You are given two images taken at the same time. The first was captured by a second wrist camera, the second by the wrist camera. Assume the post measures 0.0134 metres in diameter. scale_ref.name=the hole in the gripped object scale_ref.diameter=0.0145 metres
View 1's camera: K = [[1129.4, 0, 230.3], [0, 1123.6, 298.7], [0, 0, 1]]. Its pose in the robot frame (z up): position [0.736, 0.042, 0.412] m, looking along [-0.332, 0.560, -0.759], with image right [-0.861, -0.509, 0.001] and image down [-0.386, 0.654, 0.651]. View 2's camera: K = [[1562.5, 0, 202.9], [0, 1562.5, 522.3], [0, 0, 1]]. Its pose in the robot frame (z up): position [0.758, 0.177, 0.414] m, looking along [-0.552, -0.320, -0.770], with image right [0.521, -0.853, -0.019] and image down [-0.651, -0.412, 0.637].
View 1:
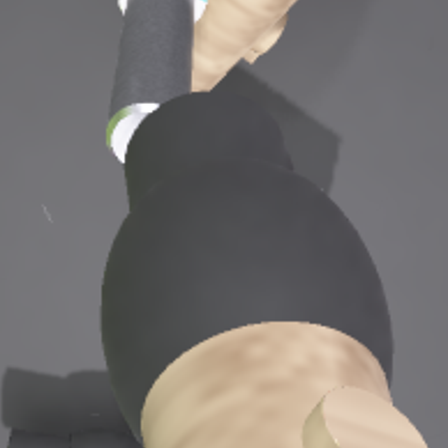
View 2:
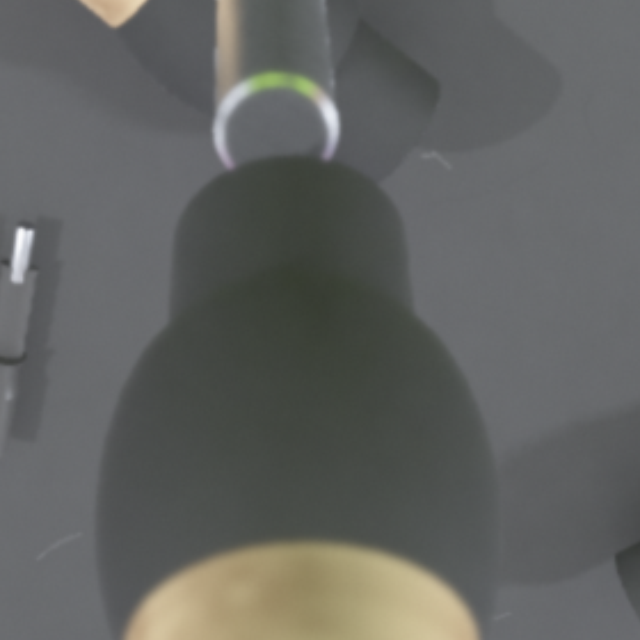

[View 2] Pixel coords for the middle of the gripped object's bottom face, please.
(289, 251)

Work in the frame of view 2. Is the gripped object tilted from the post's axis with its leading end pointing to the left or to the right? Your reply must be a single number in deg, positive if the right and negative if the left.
1

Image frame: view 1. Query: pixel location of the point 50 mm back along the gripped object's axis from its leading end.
(259, 387)

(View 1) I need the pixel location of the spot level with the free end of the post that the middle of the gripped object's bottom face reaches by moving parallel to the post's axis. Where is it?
(206, 133)

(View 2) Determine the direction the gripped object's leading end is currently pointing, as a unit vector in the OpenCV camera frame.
[0.02, -0.74, 0.67]

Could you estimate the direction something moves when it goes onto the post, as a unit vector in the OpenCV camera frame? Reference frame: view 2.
[0.02, -0.64, 0.77]

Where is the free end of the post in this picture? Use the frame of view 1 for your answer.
(146, 142)

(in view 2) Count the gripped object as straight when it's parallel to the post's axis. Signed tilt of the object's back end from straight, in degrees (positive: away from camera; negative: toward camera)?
+8°

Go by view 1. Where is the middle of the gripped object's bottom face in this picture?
(205, 161)

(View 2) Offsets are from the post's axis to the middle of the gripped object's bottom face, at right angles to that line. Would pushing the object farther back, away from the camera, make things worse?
Yes

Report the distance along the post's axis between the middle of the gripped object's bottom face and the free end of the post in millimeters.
8.0 mm

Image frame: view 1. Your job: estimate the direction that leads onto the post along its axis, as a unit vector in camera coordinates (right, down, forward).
[0.00, -0.65, 0.76]

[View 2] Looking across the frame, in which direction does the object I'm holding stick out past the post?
To the right.

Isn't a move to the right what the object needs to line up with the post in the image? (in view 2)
No

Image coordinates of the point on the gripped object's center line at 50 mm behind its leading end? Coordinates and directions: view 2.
(299, 615)

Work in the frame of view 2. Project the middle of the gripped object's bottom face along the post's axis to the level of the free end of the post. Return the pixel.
(287, 215)

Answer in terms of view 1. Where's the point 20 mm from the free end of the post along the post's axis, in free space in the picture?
(139, 215)

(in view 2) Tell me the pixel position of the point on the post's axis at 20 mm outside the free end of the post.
(279, 227)

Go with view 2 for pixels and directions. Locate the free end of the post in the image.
(276, 136)

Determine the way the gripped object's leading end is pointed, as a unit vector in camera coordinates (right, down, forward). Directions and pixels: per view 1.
[-0.15, -0.64, 0.75]
